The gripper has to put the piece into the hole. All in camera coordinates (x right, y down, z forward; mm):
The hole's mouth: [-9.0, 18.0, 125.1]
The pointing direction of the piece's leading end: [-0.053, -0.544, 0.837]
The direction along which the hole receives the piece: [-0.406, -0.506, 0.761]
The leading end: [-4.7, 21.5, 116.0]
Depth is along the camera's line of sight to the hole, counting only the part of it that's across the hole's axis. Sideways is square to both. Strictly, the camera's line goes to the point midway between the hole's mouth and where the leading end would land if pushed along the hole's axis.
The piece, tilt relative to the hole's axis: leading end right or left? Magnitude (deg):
right, 19.4°
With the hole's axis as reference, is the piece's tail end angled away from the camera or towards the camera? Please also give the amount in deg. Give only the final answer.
towards, 8.0°
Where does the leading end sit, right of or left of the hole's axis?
right
